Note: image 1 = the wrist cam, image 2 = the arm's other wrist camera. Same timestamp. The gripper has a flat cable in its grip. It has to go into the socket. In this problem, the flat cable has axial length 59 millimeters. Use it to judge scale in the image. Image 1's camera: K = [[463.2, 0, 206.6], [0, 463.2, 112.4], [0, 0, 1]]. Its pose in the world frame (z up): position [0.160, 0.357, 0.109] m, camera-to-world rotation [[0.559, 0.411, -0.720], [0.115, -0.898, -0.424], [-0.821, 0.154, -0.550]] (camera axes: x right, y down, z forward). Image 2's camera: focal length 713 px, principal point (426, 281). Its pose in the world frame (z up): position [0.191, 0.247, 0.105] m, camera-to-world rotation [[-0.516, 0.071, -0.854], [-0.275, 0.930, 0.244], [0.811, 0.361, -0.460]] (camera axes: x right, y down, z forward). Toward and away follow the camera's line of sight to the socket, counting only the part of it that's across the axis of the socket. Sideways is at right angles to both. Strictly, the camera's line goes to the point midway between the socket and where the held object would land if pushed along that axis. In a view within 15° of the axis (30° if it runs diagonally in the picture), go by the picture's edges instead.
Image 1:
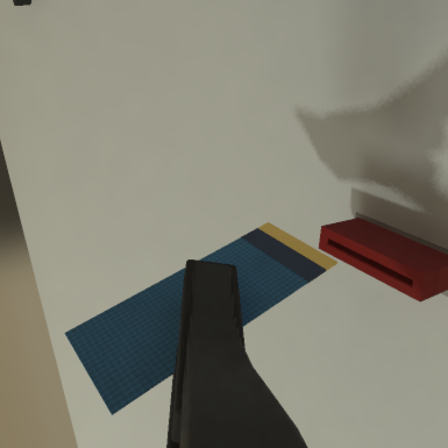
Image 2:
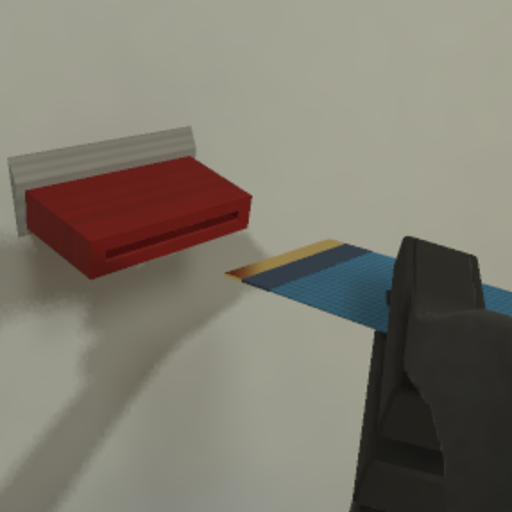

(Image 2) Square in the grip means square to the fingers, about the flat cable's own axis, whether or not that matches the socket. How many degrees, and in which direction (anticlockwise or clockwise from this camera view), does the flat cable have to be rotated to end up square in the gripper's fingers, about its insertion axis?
5°, clockwise
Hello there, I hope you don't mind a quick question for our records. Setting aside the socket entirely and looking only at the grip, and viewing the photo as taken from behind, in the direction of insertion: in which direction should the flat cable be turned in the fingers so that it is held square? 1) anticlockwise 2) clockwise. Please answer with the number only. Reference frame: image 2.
2
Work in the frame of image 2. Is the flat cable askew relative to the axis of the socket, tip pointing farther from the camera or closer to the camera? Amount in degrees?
Farther, 11 degrees
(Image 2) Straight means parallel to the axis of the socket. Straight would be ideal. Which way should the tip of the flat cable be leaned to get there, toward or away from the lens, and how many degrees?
Toward the lens, 11°
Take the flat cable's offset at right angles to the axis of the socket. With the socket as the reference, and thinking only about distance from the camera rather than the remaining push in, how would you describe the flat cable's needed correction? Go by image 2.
Closer to the camera
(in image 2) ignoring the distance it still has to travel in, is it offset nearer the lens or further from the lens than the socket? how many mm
further from the lens, 10.6 mm
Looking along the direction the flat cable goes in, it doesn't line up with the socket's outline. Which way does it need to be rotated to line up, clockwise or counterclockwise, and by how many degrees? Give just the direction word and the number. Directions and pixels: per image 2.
counterclockwise 2
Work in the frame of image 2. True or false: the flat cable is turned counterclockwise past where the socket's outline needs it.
False
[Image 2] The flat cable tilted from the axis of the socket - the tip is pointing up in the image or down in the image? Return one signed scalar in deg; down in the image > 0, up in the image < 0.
+12
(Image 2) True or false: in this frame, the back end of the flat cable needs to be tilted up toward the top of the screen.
False
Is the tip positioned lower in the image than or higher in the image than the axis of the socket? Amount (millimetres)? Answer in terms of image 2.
Higher, 6.6 mm
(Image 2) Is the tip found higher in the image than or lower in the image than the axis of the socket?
Higher
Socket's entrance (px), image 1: (365, 260)
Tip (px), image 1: (300, 241)
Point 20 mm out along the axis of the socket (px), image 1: (311, 277)
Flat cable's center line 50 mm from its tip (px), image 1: (127, 344)
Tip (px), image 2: (280, 255)
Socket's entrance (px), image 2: (178, 234)
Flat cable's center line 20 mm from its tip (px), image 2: (373, 285)
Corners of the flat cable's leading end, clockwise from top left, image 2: (226, 272), (327, 239), (327, 241), (226, 275)
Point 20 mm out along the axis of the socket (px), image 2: (264, 295)
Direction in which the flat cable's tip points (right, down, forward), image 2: [-0.82, -0.25, 0.52]
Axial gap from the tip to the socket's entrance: 11.1 mm
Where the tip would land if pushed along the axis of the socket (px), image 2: (236, 225)
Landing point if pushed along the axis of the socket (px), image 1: (328, 234)
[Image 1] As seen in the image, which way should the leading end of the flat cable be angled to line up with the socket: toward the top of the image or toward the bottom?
bottom
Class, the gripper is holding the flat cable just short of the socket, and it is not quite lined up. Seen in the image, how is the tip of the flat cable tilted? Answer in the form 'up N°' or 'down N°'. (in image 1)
up 13°
